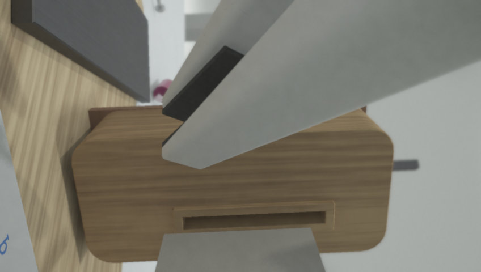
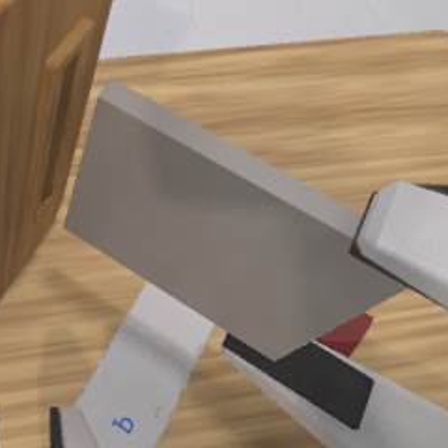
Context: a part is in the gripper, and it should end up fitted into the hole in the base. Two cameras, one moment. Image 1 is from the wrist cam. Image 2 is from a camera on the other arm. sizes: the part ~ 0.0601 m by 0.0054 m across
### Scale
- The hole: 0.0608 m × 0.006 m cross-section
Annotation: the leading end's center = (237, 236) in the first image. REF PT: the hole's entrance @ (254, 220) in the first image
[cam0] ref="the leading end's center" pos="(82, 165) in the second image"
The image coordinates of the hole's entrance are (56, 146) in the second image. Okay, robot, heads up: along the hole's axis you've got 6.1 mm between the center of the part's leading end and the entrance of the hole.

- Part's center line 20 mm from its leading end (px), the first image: (239, 266)
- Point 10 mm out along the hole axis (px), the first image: (255, 233)
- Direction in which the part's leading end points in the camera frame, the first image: [-0.03, -0.33, 0.94]
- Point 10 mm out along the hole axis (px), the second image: (95, 168)
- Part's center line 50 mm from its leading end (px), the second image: (284, 286)
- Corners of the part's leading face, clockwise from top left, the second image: (111, 78), (72, 212), (62, 227), (97, 96)
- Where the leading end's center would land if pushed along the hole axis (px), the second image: (60, 152)
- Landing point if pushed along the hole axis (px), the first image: (237, 228)

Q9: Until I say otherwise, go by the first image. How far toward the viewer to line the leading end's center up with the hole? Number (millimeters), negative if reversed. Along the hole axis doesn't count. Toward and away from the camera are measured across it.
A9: 3

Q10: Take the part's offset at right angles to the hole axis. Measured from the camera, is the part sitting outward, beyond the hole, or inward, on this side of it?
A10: Outward

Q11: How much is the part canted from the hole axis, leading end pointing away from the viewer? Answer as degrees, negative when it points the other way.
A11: 0

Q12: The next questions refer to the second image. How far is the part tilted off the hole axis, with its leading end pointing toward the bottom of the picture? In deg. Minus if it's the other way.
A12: 0
